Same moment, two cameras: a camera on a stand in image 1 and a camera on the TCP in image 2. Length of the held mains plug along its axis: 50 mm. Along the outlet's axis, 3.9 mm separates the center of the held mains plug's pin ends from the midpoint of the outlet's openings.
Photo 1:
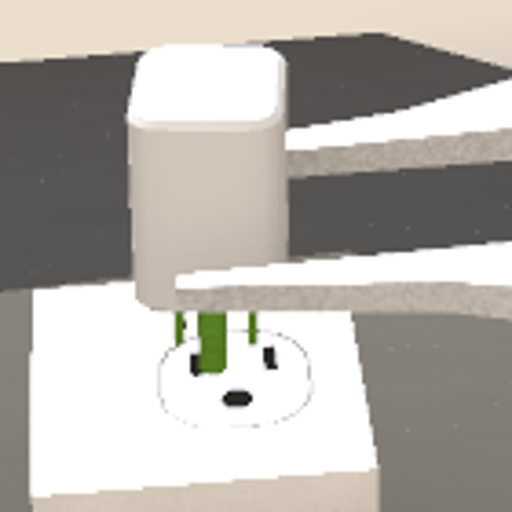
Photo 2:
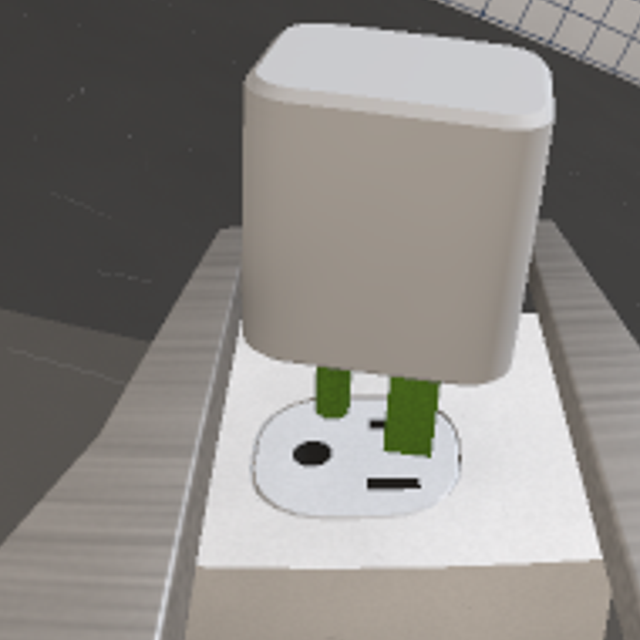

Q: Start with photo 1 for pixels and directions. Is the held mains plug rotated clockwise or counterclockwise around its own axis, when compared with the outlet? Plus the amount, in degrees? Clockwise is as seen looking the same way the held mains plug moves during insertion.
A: clockwise, 6°
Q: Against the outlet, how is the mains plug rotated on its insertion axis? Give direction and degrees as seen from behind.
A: Clockwise 6°
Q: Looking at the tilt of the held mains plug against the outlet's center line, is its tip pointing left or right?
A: left
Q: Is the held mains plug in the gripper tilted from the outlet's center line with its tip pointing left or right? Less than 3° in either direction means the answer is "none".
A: none
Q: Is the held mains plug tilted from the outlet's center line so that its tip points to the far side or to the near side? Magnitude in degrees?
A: near side, 6°
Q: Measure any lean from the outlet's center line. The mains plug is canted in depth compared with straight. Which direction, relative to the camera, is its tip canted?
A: Toward the camera
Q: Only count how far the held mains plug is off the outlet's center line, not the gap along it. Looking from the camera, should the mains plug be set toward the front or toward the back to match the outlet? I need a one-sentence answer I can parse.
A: It should be set toward the front.
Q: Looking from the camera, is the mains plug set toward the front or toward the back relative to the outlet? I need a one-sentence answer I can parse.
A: It is set toward the back.
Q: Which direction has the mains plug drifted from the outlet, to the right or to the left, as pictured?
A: It has drifted to the left.
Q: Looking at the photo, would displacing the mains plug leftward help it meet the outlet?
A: No
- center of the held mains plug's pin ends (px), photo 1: [215, 352]
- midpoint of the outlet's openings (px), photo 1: [235, 378]
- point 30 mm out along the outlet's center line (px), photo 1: [226, 231]
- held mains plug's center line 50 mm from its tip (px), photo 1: [208, 84]
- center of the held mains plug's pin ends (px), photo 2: [374, 417]
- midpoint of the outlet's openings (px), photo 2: [355, 453]
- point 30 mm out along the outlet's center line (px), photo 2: [343, 260]
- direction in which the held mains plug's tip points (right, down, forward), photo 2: [-0.12, 0.88, 0.46]
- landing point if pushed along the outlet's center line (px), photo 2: [375, 438]
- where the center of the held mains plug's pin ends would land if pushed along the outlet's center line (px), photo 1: [216, 370]
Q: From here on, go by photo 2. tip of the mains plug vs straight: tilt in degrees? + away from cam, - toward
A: +2°
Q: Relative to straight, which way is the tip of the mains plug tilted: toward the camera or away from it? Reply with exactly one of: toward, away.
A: away
